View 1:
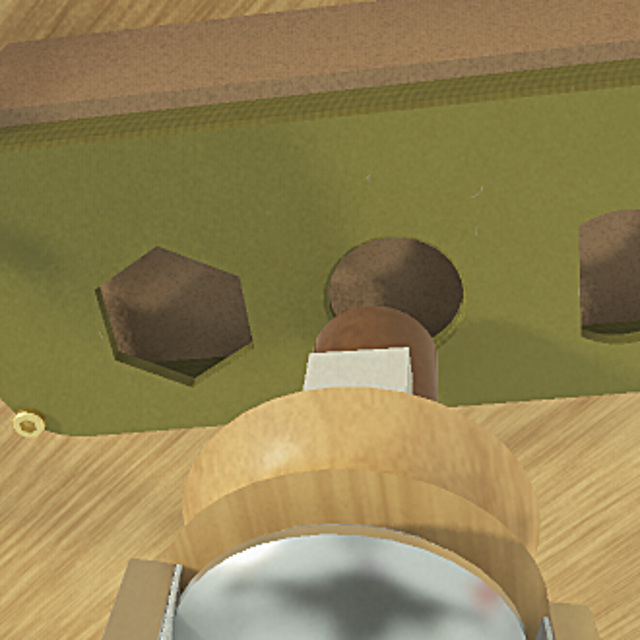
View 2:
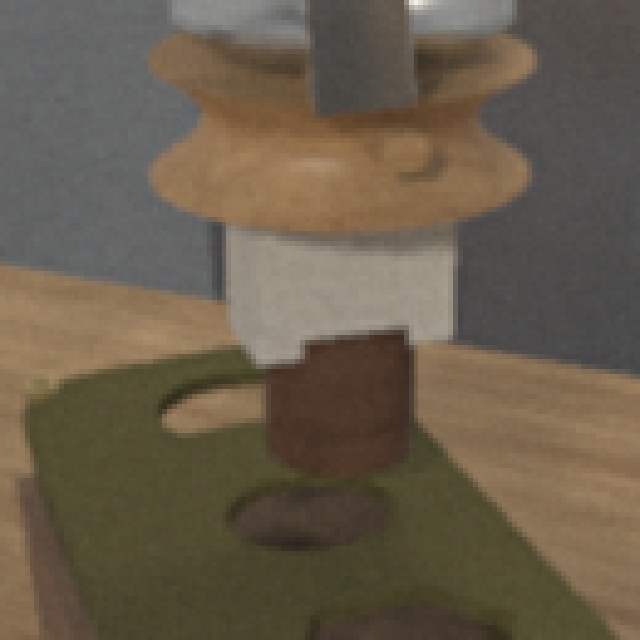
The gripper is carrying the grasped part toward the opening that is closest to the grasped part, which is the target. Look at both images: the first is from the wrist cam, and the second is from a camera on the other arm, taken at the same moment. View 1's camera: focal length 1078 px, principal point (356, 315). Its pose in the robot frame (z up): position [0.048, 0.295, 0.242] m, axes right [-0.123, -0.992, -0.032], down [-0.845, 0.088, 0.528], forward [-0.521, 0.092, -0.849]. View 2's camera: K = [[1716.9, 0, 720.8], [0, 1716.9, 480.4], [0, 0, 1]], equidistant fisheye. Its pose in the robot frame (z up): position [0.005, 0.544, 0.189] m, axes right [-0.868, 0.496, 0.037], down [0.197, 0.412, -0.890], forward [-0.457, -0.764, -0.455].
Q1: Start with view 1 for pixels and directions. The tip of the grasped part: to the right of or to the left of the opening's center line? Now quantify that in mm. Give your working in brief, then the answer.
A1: Tip at (375, 354), opening at (395, 299)
Gap along the axis ≈ 12.2 mm
Pushed straight in, it lands at (376, 320)
Its miss has a component of 19.0 px to the left
Scale that way ≈ 5.04 px/mm
Offset = 19.0 / 5.04 = 3.8 mm
Answer: Left, 3.8 mm
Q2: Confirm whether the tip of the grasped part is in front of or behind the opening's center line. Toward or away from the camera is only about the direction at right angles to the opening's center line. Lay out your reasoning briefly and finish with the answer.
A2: View 1: tip at (375, 354), opening at (395, 299)
View 2: tip at (340, 444), opening at (310, 507)
Let g be the gap along the axis, d the offset away from view 1's camera, and s the offset to the right in view 1
s ≈ -3.8 mm
In view 1 it looks 10.5 mm out along the axis: 0.52 g + 0.86 d + 0.01 s = 10.5
In view 2 it looks 9.4 mm out along the axis: 0.89 g + 0.07 d + 0.46 s = 9.4
Solving: g = 12.1 mm, d = 4.9 mm
Answer: Behind
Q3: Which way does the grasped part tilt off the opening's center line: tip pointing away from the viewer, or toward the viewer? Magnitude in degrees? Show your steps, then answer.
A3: Tip at (375, 354)
50 mm back along its center line: (358, 550)
If it were straight, that would be at (369, 540)
The difference has a component of 10.5 px away from the viewer
At about 4.87 px/mm, that's 10.5 / 4.87 = 2.2 mm
Its back end leans asin(2.2 / 50) = 3° that way, so its tip points toward the viewer
Answer: Toward, 3°
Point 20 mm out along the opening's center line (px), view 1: (395, 356)
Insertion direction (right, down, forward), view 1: [0.03, -0.53, 0.85]
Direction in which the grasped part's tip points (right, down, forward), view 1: [0.07, -0.56, 0.82]
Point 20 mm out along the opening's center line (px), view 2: (301, 393)
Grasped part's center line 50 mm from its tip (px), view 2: (339, 136)
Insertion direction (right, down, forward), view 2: [-0.04, 0.89, 0.46]
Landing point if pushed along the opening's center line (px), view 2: (344, 513)
